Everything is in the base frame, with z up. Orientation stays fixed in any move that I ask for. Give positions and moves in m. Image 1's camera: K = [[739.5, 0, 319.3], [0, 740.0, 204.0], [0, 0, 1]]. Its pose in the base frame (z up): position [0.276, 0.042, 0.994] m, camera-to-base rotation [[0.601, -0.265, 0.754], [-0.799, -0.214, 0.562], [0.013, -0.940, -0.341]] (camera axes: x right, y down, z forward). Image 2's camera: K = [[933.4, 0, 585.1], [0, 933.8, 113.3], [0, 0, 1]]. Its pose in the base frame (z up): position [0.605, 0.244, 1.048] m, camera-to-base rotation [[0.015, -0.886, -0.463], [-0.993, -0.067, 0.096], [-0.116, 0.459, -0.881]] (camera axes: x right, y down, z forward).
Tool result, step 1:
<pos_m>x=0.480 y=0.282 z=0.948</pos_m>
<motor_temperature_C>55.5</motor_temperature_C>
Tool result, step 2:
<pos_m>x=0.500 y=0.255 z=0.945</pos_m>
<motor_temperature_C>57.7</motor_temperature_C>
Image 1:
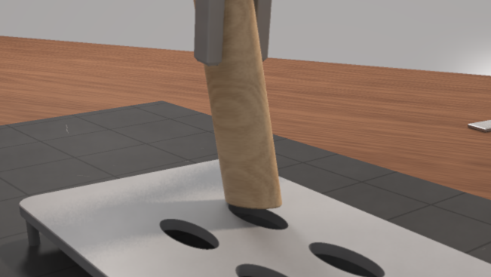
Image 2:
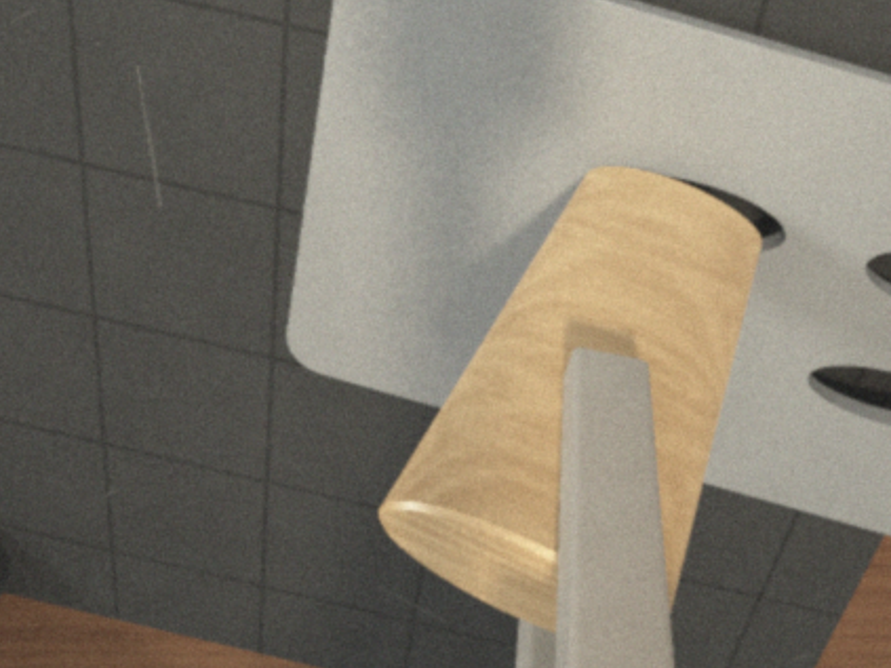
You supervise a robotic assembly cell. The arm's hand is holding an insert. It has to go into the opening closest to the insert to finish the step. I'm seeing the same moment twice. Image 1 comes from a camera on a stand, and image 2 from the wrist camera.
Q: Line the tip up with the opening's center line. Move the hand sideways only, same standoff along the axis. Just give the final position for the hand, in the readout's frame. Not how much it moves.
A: x=0.497 y=0.250 z=0.945
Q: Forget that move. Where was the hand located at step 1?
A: x=0.480 y=0.282 z=0.948
